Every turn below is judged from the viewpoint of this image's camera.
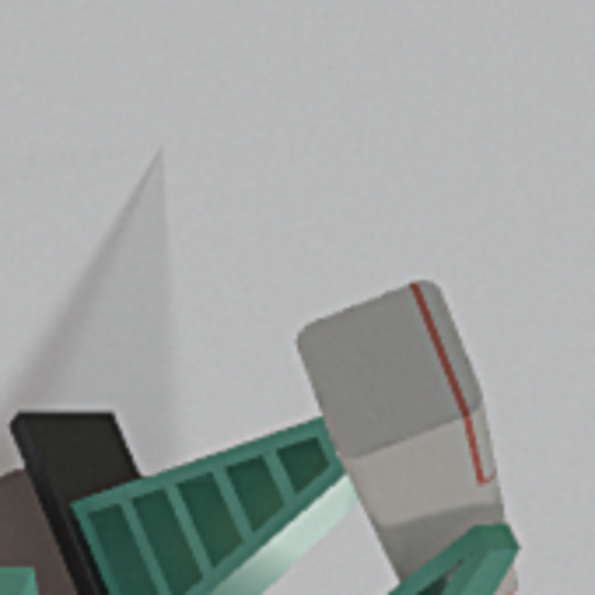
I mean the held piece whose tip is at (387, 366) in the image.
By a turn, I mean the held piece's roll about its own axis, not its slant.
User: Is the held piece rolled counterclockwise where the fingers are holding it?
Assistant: no
